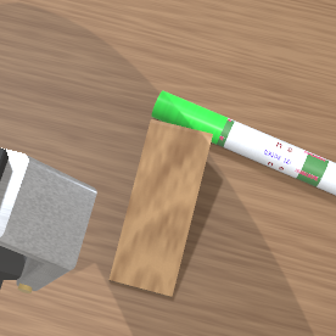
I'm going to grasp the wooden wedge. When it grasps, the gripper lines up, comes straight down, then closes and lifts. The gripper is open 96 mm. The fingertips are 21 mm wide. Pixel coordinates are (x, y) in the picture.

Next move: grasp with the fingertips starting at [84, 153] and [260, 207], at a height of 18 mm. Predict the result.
It's held firmly, and lifts cleanly.
